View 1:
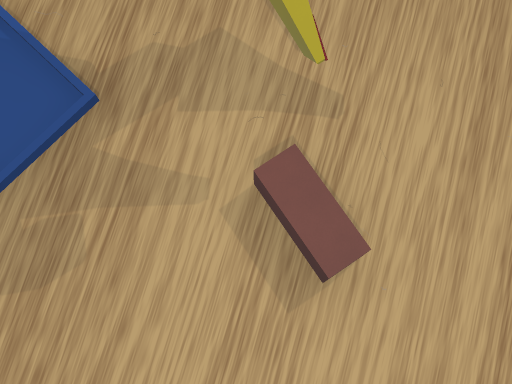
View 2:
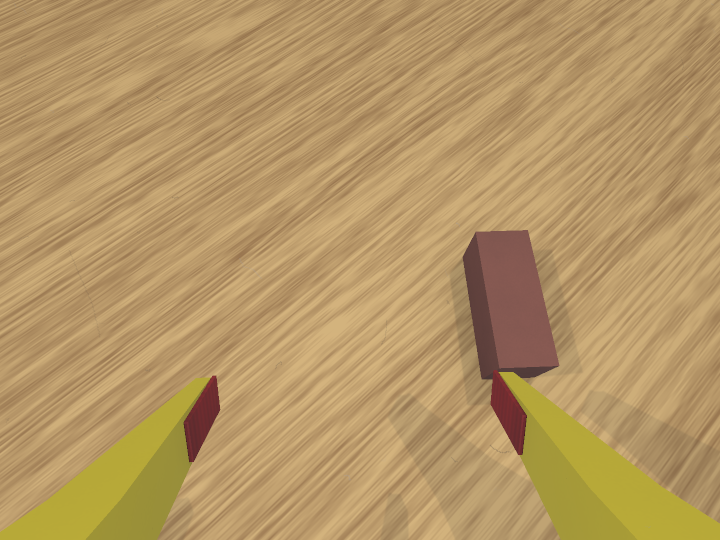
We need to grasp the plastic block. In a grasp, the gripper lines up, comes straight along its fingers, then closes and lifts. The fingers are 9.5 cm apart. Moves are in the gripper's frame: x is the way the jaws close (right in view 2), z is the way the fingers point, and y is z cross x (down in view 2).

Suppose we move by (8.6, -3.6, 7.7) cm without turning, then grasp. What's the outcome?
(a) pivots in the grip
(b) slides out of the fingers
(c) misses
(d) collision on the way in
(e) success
c

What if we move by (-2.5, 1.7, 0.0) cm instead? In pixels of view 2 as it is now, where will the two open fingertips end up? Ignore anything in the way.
(151, 436) and (417, 431)

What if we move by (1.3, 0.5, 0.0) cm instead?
(258, 403) and (528, 397)
